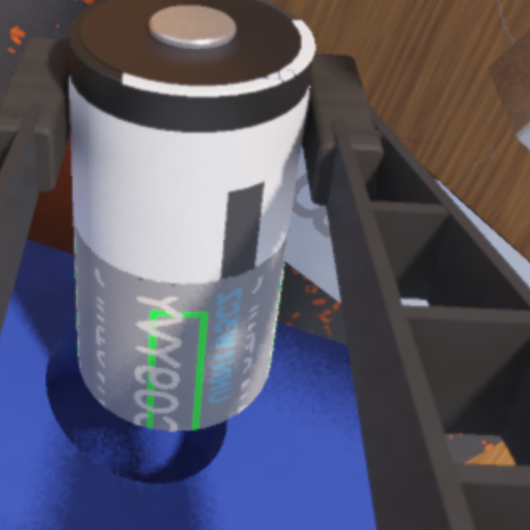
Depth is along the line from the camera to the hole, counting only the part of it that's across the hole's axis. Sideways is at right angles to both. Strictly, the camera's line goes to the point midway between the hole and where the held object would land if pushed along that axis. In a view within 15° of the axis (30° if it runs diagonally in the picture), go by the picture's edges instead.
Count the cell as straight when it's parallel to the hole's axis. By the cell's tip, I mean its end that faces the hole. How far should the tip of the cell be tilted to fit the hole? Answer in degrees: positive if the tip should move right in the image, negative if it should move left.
-19.0°
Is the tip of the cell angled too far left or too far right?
Too far right
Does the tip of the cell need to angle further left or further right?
Further left
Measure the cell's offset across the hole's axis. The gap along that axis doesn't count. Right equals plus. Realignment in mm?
-1.7 mm
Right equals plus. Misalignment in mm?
1.7 mm
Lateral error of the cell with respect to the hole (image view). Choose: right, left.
Right
